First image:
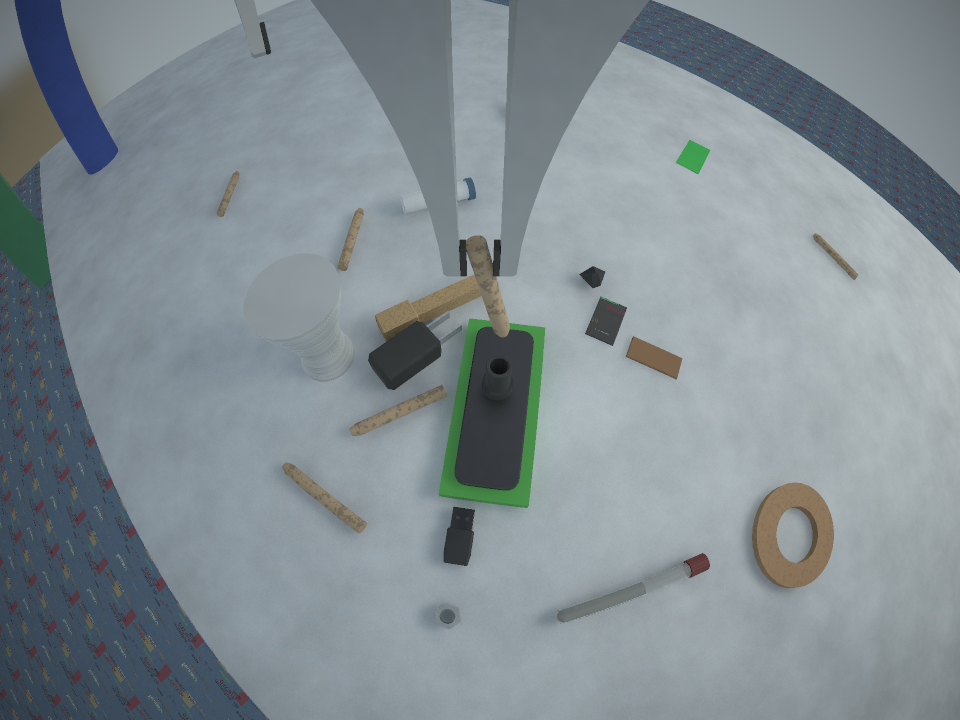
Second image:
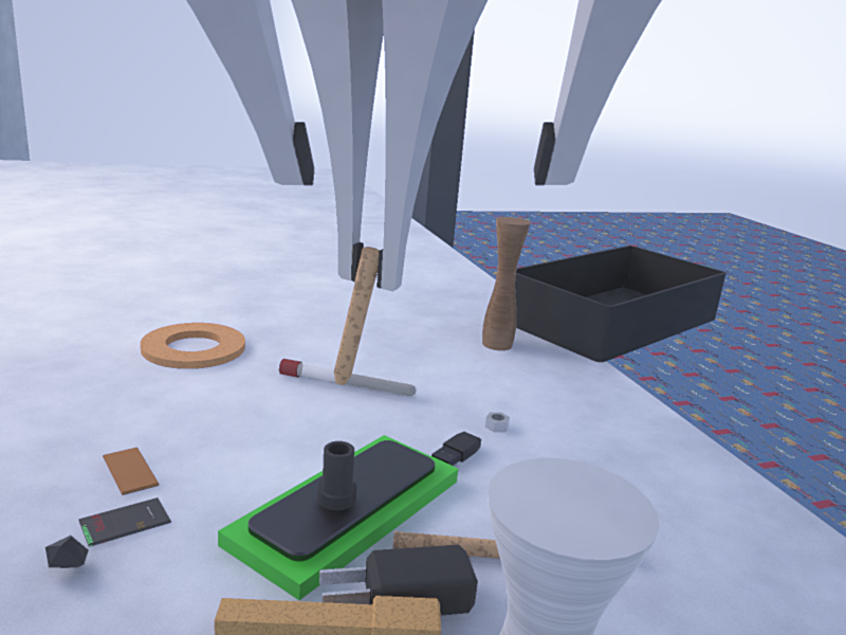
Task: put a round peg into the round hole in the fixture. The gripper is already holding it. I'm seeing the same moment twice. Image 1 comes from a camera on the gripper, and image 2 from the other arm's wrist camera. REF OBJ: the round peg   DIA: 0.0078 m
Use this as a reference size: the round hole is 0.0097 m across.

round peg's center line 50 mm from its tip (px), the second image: (365, 278)
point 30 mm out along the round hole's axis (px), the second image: (342, 388)
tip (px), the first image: (503, 333)
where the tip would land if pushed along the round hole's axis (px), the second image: (337, 448)
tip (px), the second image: (340, 381)
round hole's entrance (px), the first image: (499, 365)
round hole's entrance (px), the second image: (339, 448)

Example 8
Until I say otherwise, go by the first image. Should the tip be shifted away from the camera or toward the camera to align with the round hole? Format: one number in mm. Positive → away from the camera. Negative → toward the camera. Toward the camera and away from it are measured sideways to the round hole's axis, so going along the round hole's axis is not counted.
-0.5
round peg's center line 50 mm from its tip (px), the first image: (482, 265)

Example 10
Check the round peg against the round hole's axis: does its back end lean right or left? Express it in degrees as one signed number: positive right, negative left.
-11
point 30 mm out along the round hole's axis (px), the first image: (501, 337)
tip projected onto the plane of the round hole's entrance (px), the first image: (500, 364)

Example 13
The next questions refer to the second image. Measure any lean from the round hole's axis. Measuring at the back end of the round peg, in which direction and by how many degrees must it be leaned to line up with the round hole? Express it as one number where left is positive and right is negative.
+9°

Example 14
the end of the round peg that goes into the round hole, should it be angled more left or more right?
right
